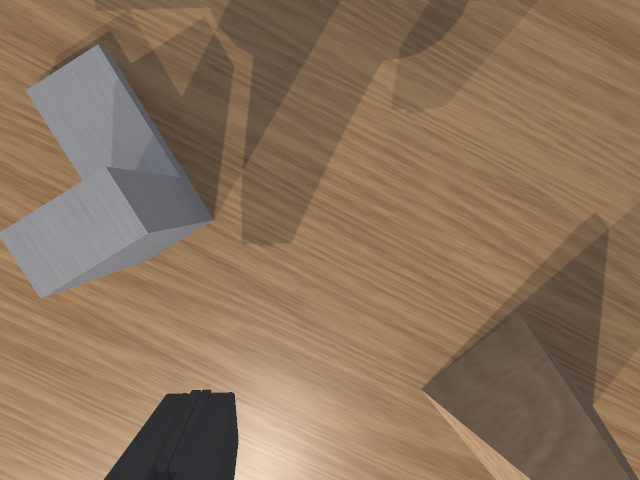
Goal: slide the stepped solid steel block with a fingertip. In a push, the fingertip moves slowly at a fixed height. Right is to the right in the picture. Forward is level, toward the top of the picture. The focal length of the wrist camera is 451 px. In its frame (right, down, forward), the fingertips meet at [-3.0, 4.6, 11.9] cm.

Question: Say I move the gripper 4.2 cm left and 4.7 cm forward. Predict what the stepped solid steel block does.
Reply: It slides, and turns clockwise by about 35° (seen from above).

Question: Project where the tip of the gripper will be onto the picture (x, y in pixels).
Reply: [35, 235]
